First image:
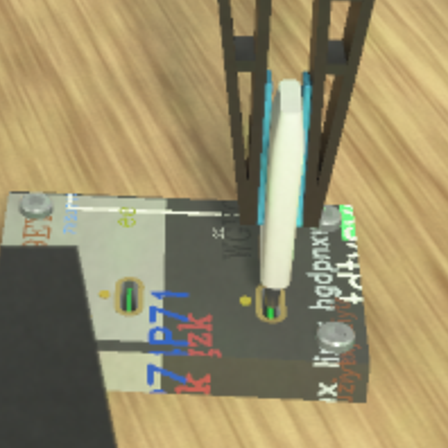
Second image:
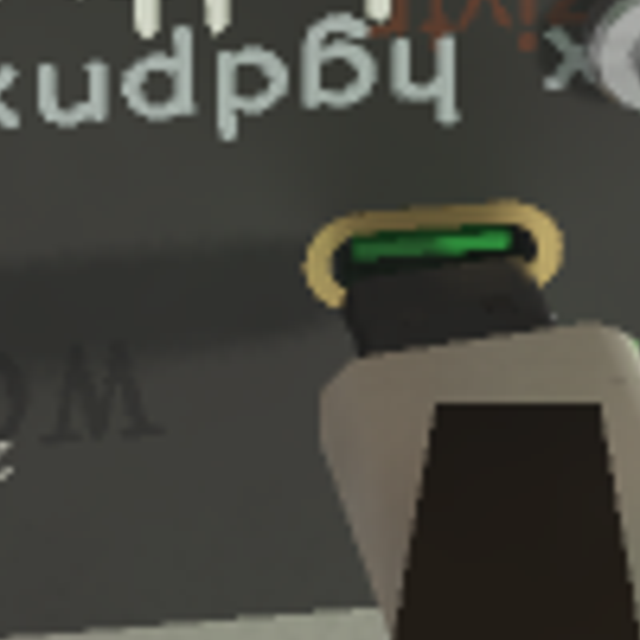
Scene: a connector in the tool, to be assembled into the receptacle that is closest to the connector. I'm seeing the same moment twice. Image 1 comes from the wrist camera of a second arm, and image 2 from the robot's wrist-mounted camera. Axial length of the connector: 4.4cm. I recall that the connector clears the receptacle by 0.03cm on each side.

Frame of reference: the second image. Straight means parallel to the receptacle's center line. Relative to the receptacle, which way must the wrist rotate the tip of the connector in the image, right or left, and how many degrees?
Right, 7 degrees
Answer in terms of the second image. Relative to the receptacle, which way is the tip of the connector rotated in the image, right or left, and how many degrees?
Left, 7 degrees
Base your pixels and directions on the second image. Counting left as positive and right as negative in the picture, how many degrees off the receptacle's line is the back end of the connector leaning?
-7°
